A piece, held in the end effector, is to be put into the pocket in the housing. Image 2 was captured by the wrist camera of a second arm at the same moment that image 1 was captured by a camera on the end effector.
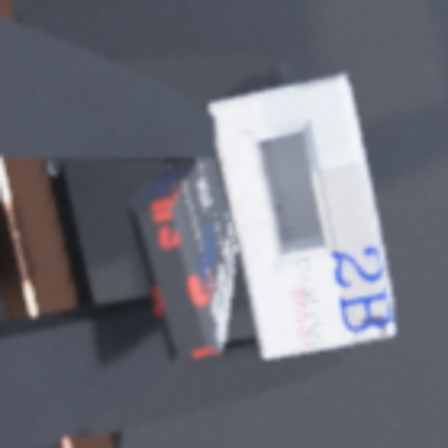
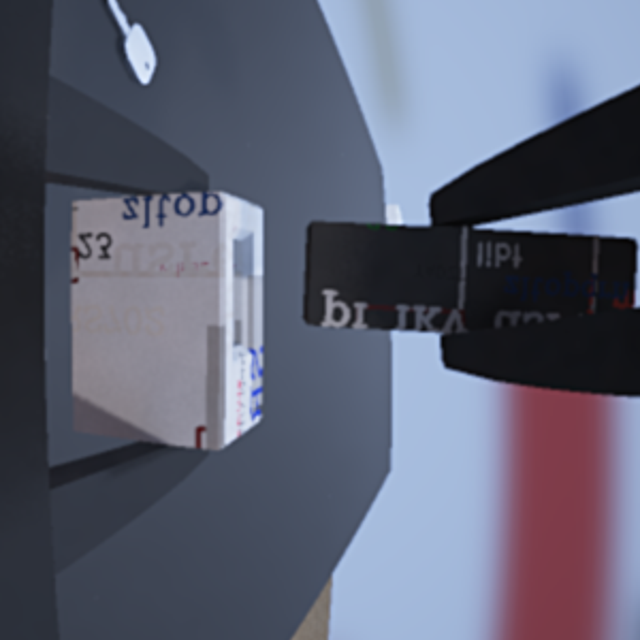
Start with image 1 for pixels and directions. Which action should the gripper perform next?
Swing the piece's back end 6° to the left, pivoting on its leading end. Roll it 2° clockwise, as seen from its back end. Shift the piece 10.9 mm to the right. Then slide it straight in.
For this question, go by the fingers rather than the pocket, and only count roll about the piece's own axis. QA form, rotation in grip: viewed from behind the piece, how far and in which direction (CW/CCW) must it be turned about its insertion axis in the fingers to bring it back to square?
14° CW
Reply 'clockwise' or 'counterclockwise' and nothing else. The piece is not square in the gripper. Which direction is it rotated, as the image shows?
counterclockwise
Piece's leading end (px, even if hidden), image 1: (207, 196)
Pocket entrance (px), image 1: (288, 195)
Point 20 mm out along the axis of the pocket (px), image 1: (276, 213)
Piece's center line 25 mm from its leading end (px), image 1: (195, 227)
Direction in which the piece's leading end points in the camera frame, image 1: [0.11, -0.11, 0.99]
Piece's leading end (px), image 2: (305, 272)
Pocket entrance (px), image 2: (243, 293)
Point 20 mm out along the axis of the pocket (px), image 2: (356, 294)
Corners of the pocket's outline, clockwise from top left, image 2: (235, 237), (250, 240), (250, 345), (235, 350)
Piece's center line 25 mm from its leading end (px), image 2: (466, 280)
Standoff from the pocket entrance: 13.6 mm
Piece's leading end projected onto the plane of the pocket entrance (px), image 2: (223, 272)
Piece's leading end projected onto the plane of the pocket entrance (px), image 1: (221, 186)
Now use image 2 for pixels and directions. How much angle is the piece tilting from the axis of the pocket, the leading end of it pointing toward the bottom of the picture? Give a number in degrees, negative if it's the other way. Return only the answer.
-3
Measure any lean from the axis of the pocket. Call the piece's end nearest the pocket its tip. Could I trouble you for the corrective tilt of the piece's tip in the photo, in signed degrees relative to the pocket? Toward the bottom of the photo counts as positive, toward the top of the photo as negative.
+3°
